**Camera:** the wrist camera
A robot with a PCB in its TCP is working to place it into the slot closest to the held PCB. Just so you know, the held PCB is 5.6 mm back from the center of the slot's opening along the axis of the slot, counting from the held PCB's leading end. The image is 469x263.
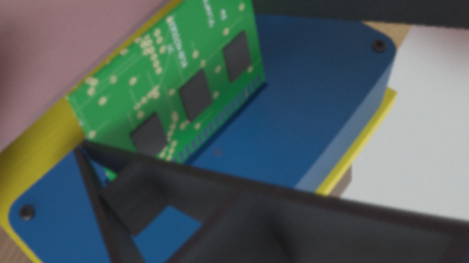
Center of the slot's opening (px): [206, 144]

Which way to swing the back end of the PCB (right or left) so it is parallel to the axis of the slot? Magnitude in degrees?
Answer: Right, 5.8 degrees

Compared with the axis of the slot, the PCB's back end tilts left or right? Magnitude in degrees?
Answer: Left, 5.8 degrees
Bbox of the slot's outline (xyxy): [134, 80, 269, 214]

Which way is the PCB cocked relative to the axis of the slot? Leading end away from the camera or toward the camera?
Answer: Toward

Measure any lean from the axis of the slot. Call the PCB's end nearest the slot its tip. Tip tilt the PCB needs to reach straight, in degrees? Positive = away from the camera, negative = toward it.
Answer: +8.4°
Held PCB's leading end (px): [200, 141]
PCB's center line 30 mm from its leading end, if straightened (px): [188, 59]
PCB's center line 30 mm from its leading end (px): [170, 46]

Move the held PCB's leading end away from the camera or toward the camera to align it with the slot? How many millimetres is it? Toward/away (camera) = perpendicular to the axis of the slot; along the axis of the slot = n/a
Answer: Away, 2.5 mm
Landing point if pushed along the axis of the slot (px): [202, 153]
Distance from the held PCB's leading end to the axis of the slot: 2.8 mm
